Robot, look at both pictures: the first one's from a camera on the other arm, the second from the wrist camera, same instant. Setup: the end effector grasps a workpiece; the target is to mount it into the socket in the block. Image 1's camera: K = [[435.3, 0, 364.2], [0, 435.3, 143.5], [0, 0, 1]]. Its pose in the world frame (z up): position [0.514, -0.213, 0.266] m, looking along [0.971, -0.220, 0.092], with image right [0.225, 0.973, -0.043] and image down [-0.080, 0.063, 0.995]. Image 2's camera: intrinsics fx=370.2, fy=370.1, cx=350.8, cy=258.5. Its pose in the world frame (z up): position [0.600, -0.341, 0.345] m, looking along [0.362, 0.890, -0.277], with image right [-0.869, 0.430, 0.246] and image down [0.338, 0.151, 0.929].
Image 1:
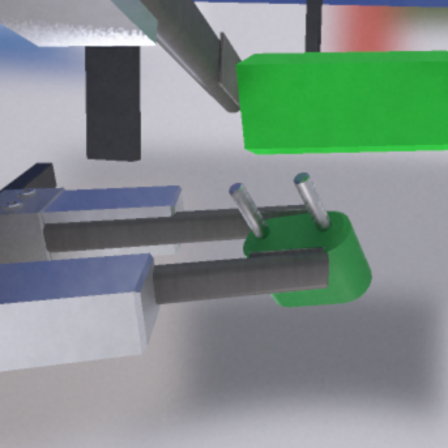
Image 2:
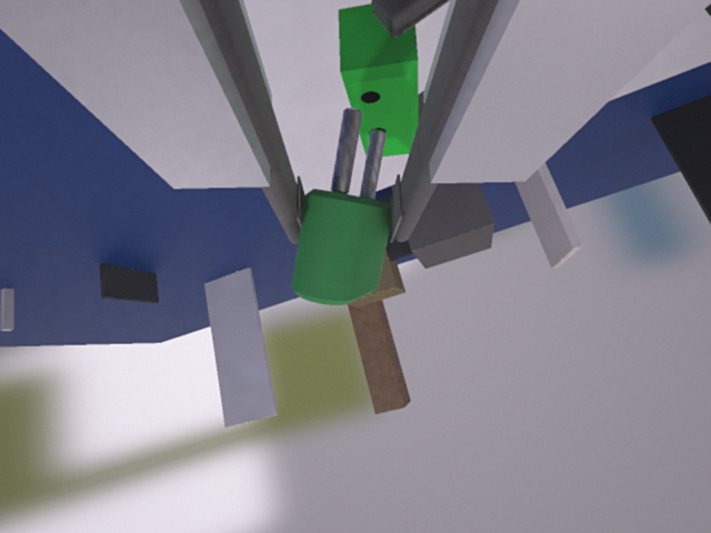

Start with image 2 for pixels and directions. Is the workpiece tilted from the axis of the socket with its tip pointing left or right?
right
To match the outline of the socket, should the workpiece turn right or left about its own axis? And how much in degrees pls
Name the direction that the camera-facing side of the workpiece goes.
right, 11°
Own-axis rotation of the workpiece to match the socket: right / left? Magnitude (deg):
right, 11°
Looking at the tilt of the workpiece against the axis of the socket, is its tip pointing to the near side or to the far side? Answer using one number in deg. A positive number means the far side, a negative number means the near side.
-18
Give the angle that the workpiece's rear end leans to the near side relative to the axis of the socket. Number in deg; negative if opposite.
-18
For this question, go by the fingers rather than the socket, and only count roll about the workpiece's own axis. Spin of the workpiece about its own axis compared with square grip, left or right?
left
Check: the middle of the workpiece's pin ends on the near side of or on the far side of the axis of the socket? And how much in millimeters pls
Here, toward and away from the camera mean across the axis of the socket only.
near side, 17.0 mm
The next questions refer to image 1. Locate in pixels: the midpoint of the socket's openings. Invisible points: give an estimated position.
(331, 138)
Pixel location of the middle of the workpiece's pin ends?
(267, 181)
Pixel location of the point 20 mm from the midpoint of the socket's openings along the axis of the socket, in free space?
(333, 209)
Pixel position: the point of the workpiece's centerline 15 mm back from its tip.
(288, 221)
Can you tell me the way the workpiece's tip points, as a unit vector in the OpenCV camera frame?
[-0.28, -0.79, -0.55]
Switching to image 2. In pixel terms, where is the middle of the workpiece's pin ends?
(367, 121)
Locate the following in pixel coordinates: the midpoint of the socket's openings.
(374, 116)
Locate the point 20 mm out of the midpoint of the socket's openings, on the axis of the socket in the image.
(377, 179)
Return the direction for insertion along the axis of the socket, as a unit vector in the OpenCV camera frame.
[-0.03, -0.98, 0.18]
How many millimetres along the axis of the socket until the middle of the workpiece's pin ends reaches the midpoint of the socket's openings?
11.6 mm
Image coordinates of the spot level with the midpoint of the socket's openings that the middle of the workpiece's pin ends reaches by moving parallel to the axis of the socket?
(365, 79)
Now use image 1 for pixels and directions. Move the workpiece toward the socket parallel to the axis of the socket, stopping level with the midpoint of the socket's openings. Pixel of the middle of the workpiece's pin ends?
(263, 139)
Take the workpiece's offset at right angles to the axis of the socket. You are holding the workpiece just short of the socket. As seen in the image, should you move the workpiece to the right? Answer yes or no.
Yes
